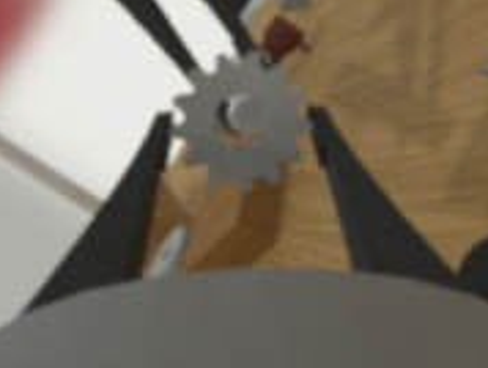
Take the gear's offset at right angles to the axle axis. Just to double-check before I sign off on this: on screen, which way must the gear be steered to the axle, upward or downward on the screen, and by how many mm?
Downward, 2.5 mm
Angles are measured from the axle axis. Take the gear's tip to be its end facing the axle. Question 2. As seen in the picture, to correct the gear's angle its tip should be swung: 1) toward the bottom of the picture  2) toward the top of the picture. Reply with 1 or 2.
2
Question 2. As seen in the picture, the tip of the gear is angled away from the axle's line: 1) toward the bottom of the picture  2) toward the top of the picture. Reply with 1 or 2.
1
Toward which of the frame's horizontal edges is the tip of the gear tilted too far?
Toward the bottom edge
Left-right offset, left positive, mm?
2.7 mm
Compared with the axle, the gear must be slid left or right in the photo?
Right
